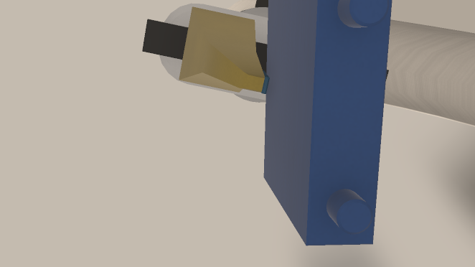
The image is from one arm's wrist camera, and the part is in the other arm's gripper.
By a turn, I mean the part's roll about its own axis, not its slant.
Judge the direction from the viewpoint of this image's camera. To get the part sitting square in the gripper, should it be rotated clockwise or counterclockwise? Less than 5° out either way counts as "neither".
clockwise
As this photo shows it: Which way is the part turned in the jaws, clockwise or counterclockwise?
counterclockwise
